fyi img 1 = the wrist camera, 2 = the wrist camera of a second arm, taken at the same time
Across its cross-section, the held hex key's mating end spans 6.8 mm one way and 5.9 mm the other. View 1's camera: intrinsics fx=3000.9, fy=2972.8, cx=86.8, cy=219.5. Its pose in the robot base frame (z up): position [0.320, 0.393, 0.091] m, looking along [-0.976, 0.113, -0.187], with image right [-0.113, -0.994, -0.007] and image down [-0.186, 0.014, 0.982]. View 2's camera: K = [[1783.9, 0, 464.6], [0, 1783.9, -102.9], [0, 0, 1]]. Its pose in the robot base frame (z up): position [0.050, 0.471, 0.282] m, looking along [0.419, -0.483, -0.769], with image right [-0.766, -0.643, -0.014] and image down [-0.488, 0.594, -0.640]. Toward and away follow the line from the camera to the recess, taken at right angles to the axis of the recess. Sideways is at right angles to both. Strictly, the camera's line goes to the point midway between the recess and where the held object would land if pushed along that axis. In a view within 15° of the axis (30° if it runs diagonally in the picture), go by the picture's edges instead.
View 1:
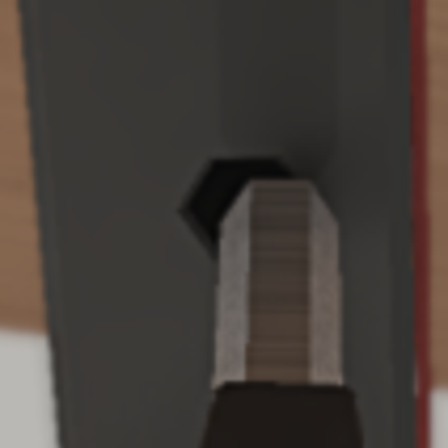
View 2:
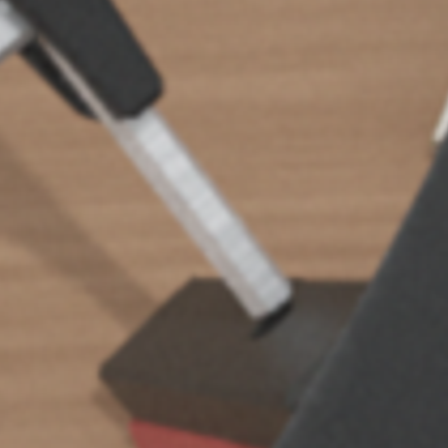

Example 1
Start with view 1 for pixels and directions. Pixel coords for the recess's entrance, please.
(246, 209)

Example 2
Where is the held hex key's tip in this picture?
(279, 220)

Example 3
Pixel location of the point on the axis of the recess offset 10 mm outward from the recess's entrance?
(238, 294)

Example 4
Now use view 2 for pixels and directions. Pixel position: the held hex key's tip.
(274, 303)

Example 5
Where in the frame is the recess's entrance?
(270, 321)

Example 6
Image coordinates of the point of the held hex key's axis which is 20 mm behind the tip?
(187, 190)

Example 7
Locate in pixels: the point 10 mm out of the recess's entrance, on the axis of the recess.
(225, 266)

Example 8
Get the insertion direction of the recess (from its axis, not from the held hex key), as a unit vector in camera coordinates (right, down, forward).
[0.59, 0.79, 0.17]

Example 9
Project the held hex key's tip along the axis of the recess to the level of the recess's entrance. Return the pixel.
(280, 310)

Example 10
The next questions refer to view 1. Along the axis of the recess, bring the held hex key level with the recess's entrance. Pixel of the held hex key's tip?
(280, 209)

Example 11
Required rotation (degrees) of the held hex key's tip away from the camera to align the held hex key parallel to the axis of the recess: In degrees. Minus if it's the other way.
0

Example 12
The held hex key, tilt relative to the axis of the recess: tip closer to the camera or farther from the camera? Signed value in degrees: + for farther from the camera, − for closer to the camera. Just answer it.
0

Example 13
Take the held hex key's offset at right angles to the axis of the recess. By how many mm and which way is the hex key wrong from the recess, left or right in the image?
2 mm right

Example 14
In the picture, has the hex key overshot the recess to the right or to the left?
It has overshot to the right.

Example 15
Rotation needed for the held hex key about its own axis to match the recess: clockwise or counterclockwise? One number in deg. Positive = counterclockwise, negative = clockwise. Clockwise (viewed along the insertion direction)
3

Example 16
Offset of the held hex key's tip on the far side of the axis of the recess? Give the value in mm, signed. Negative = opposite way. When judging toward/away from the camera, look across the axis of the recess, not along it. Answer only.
0

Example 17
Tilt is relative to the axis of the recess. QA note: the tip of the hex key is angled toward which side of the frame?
Left
